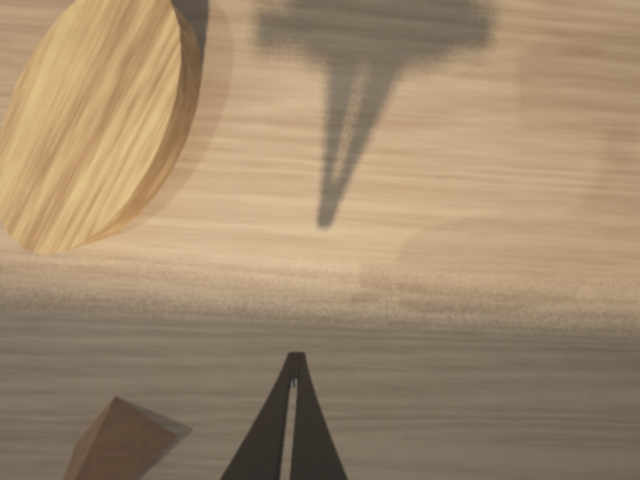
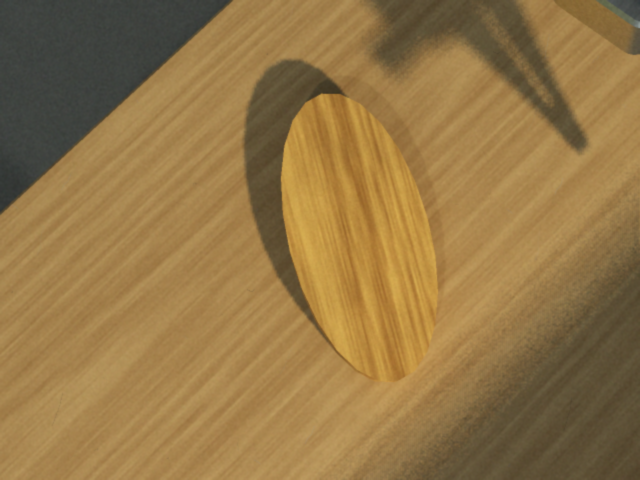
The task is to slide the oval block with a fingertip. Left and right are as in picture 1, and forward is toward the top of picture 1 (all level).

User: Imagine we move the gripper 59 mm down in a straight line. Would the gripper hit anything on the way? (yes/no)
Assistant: yes
